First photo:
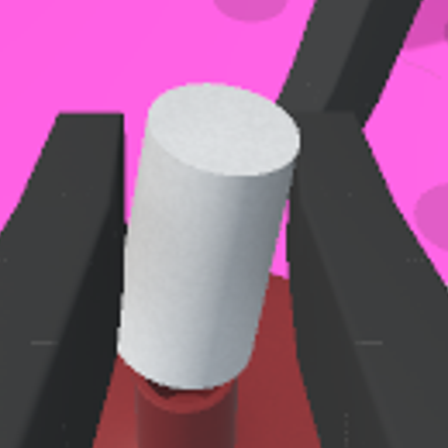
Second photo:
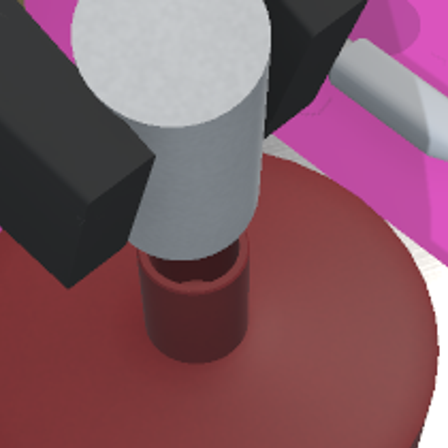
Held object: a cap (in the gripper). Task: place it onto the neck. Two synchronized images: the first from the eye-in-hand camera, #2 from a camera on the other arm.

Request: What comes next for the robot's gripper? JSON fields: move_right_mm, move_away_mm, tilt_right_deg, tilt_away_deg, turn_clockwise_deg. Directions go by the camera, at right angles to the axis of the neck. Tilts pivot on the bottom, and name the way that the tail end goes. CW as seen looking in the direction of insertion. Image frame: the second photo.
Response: {"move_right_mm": 1.0, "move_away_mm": -1.7, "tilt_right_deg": 0, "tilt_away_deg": 14, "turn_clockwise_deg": 0}
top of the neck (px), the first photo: (185, 363)
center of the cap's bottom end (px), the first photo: (181, 335)
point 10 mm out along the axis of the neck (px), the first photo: (184, 313)
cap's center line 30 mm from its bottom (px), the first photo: (223, 127)
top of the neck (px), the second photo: (193, 246)
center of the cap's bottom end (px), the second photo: (181, 187)
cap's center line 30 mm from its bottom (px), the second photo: (171, 34)
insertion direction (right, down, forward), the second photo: [-0.02, 0.42, 0.91]
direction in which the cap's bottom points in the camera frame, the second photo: [-0.04, 0.18, 0.98]
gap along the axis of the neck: 8.3 mm
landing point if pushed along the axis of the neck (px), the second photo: (183, 234)
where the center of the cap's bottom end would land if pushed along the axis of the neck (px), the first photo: (182, 377)
